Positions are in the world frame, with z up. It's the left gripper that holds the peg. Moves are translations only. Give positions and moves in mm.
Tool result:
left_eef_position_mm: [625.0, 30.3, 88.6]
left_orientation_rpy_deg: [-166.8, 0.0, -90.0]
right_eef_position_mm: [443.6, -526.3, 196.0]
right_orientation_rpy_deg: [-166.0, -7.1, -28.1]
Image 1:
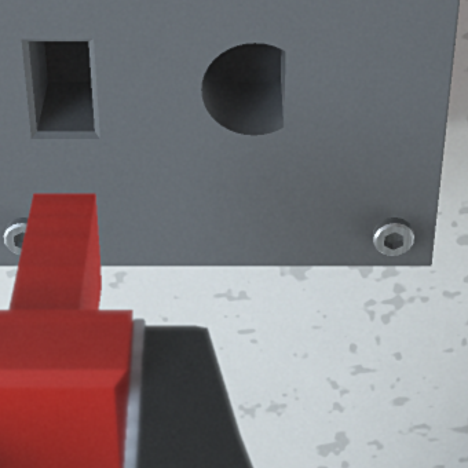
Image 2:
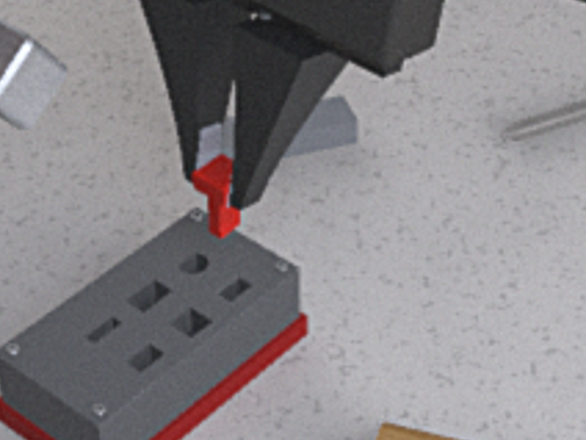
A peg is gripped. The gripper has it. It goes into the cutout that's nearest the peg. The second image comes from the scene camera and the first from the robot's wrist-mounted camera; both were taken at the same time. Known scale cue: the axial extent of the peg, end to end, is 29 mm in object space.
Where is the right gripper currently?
[443.6, -526.3, 196.0]

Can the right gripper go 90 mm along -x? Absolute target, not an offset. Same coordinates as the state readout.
[353.6, -526.3, 196.0]

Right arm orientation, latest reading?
[-166.0, -7.1, -28.1]
